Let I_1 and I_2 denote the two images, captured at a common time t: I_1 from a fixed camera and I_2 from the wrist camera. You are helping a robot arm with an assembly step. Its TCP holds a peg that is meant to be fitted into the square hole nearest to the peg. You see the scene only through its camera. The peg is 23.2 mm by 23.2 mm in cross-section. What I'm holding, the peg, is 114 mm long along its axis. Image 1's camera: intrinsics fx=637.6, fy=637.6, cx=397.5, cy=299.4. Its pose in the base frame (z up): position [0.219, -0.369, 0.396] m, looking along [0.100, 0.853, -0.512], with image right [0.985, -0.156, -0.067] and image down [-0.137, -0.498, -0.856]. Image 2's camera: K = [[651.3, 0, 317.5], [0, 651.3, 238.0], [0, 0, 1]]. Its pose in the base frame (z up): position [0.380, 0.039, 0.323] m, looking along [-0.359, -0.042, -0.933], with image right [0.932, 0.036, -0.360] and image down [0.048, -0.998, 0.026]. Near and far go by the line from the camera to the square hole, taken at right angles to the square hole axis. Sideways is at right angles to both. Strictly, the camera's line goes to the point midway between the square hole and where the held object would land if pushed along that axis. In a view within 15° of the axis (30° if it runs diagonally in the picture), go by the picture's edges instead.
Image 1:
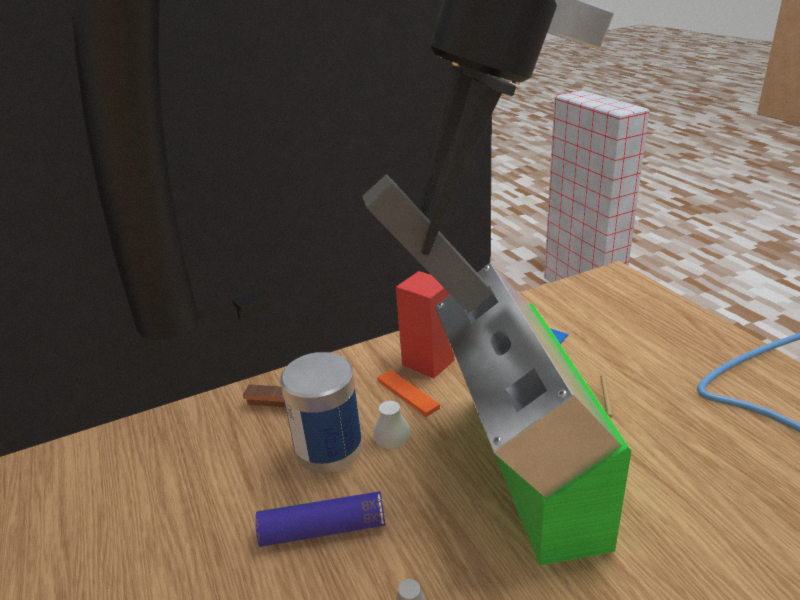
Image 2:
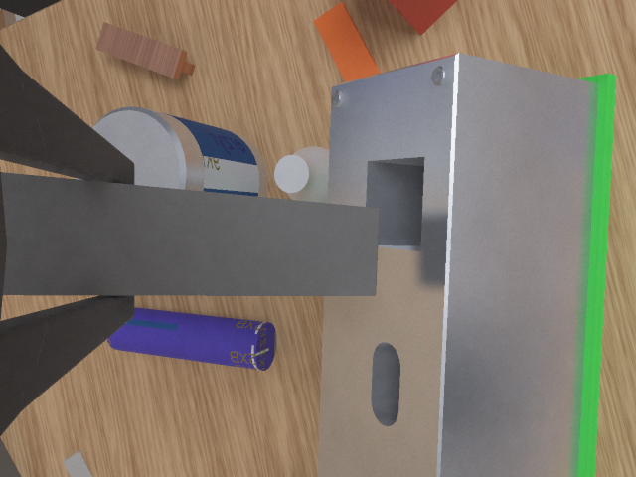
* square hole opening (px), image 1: [480, 304]
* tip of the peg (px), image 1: [476, 296]
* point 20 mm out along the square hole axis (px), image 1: [465, 288]
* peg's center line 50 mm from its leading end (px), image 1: [435, 252]
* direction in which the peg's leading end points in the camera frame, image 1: [0.64, 0.63, 0.44]
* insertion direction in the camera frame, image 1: [0.64, 0.61, 0.47]
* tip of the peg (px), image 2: [353, 251]
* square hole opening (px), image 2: [392, 203]
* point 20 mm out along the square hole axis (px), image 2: [336, 201]
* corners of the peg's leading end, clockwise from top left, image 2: [333, 214], [379, 211], [376, 292], [330, 287]
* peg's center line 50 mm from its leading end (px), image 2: [182, 243]
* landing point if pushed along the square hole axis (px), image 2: [399, 251]
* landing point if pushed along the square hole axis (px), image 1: [489, 310]
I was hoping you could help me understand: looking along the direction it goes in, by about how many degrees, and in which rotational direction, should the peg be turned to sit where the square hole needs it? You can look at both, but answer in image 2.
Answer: 3° clockwise
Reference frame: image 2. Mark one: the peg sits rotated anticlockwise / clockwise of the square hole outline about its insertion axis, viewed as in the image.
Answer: anticlockwise
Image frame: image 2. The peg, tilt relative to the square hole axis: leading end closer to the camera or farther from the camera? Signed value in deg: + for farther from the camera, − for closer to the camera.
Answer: 0
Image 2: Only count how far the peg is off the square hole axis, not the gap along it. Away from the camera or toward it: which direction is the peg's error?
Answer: Toward the camera.
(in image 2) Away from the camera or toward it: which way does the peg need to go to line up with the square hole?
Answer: away
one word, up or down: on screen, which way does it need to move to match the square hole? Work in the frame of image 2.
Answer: up
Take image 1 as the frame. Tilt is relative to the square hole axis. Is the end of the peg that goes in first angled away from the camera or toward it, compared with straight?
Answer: toward
